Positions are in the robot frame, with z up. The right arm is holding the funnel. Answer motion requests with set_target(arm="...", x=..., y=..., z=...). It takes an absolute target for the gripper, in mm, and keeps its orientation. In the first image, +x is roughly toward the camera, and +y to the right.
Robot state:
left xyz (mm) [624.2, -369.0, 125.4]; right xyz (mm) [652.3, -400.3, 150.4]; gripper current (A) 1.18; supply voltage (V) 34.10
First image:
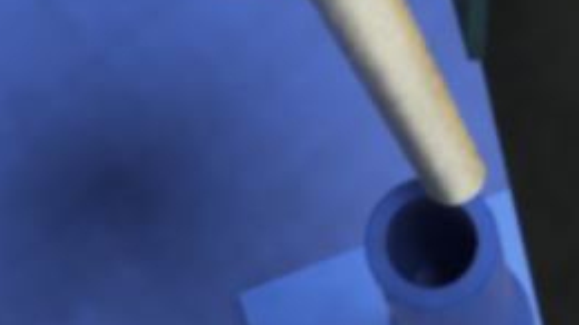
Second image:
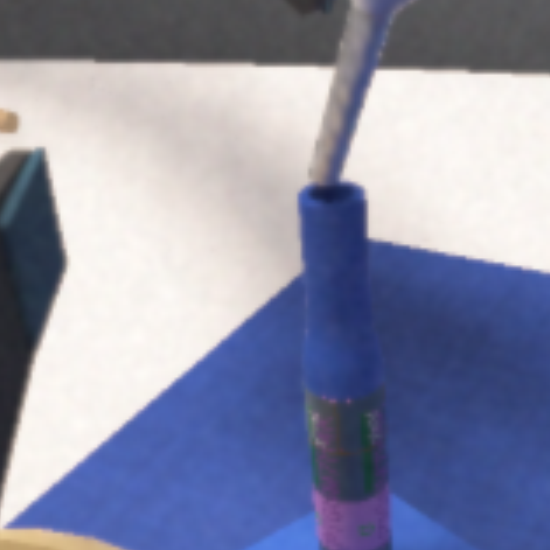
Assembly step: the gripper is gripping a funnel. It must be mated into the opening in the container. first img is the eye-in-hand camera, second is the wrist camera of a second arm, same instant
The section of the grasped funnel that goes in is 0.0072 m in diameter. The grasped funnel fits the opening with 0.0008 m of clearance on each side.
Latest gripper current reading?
1.18 A
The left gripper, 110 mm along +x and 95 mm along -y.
set_target(arm="left", x=734.2, y=-464.0, z=125.4)
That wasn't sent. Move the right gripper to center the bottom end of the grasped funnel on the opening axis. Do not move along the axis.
set_target(arm="right", x=656.4, y=-403.5, z=150.4)
